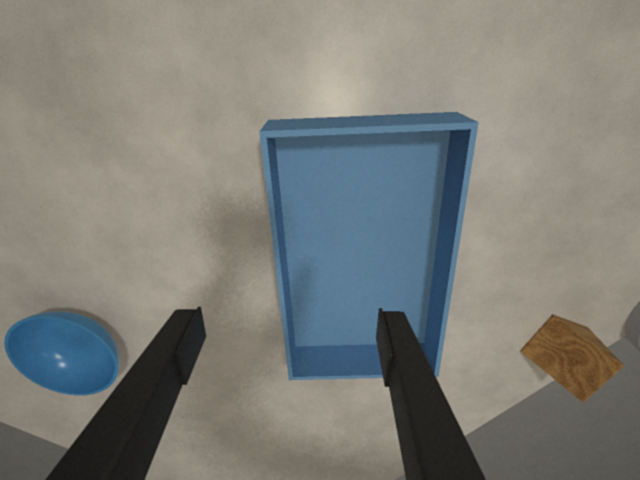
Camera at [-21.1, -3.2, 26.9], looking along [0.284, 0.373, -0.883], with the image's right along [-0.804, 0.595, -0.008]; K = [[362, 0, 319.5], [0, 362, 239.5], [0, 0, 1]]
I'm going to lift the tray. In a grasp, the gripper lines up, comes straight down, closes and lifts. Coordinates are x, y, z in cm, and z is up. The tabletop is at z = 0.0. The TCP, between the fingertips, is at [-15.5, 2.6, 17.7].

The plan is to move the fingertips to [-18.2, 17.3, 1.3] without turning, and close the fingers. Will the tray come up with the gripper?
Yes.
